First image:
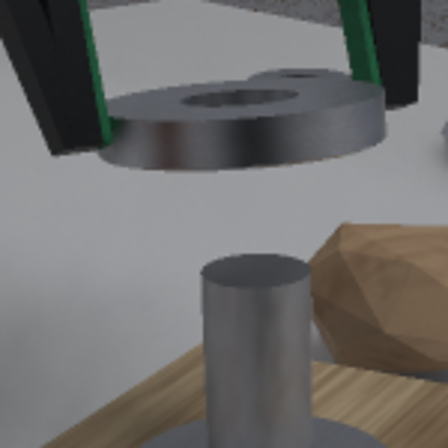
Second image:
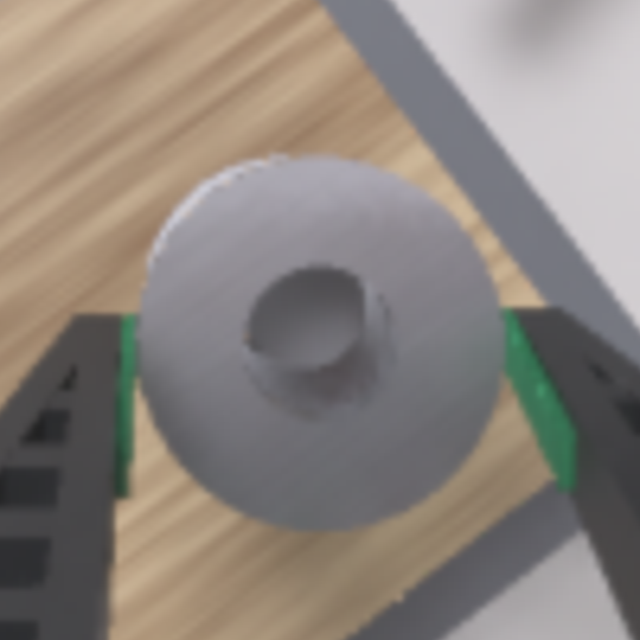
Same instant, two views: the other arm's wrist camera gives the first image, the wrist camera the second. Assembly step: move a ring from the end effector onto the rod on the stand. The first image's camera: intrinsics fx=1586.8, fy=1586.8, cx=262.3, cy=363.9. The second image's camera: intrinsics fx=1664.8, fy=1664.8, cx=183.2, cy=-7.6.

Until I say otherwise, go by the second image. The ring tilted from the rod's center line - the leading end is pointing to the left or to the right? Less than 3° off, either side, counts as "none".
none

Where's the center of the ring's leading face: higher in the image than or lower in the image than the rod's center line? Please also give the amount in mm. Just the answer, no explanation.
lower, 2.5 mm
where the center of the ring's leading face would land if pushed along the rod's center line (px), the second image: (303, 330)
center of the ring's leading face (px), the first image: (242, 145)
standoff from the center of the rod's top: 13.7 mm

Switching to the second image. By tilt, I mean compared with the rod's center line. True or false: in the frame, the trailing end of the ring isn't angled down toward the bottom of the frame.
False

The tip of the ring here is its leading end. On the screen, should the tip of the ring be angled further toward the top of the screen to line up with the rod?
No
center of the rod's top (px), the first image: (255, 270)
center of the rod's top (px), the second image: (302, 303)
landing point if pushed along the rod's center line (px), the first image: (245, 264)
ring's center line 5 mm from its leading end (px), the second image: (320, 343)
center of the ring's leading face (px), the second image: (315, 335)
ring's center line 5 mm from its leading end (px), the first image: (239, 99)
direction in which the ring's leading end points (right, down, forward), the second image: [0.00, 0.07, 1.00]
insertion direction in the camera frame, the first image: [0.02, 0.93, 0.37]

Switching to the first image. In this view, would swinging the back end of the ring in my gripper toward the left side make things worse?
Yes

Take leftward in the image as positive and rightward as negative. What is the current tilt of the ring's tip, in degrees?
-2°
